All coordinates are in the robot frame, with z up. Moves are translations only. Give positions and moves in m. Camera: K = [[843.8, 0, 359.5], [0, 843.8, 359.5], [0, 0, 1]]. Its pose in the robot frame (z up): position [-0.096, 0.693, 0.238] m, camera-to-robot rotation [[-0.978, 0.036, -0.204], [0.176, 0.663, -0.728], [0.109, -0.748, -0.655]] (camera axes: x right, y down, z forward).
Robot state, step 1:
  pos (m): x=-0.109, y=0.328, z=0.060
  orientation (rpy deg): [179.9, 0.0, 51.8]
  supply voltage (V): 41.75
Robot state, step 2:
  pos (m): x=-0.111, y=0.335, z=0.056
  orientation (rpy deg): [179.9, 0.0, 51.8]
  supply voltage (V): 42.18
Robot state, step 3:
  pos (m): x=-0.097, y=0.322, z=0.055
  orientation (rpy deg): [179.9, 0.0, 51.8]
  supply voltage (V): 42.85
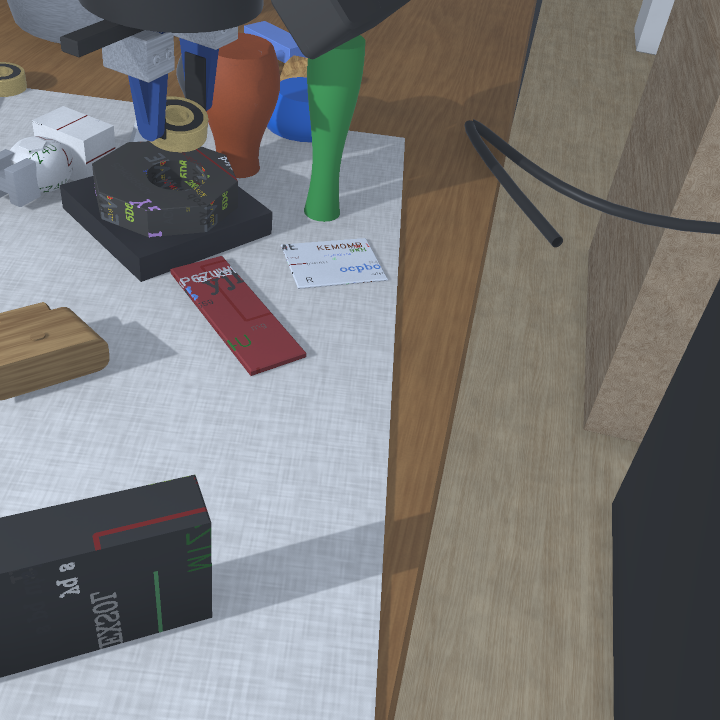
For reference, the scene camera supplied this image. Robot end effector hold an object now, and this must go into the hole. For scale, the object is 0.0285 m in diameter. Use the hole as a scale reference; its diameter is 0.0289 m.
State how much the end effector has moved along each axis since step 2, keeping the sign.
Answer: x=0.014, y=-0.013, z=-0.001
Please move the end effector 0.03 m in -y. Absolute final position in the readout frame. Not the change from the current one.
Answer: x=-0.097, y=0.292, z=0.055
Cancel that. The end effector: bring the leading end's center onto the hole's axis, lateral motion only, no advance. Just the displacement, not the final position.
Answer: x=0.000, y=0.000, z=0.000
